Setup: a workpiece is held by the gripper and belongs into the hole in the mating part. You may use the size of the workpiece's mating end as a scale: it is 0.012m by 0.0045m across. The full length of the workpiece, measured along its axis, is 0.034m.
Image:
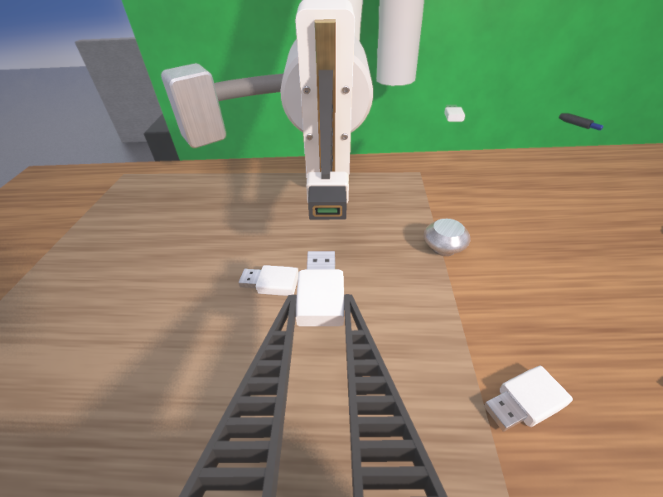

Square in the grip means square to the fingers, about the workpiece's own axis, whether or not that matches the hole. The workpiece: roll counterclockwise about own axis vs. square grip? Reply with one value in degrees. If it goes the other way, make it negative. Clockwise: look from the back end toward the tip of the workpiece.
0.0
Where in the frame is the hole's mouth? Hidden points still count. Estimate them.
(327, 211)
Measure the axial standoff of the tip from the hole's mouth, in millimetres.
27.1 mm
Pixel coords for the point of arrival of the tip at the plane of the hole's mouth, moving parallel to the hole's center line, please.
(322, 214)
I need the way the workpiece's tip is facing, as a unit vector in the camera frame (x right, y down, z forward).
[0.00, -0.73, 0.69]
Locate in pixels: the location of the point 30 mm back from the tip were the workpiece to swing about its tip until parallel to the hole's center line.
(320, 311)
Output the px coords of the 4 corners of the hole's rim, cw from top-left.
(314, 207), (340, 207), (339, 214), (315, 214)
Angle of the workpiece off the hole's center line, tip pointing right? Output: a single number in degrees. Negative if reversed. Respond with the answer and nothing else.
0.0
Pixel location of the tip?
(321, 254)
